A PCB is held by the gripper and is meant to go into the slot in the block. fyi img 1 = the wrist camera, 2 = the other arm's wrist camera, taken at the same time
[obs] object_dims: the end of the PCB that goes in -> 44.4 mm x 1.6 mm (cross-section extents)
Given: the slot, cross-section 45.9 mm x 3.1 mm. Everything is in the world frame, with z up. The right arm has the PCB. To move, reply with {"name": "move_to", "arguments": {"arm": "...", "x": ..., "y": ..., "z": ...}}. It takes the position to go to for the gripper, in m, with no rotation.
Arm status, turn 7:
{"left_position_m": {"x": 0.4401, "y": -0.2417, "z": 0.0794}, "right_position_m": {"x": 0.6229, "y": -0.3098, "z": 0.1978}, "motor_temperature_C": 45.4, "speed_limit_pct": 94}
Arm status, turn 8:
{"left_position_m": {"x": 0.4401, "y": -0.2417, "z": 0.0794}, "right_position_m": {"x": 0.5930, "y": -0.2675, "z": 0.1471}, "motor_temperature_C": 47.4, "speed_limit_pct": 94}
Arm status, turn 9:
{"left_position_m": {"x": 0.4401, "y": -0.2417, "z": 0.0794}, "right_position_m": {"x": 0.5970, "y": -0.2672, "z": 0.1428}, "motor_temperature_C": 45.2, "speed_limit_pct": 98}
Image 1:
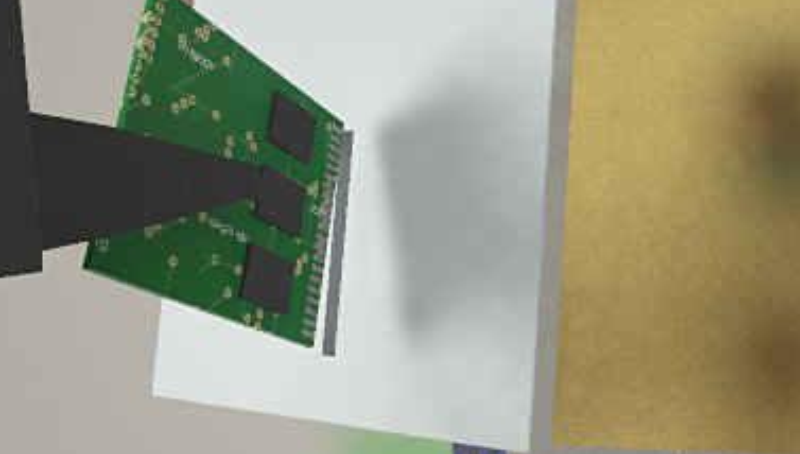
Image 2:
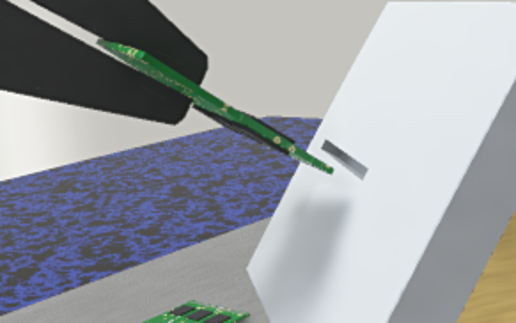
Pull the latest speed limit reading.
98%
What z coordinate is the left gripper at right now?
0.0794 m
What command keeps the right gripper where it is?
{"name": "move_to", "arguments": {"arm": "right", "x": 0.5970, "y": -0.2672, "z": 0.1428}}
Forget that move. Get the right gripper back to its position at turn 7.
{"name": "move_to", "arguments": {"arm": "right", "x": 0.6229, "y": -0.3098, "z": 0.1978}}
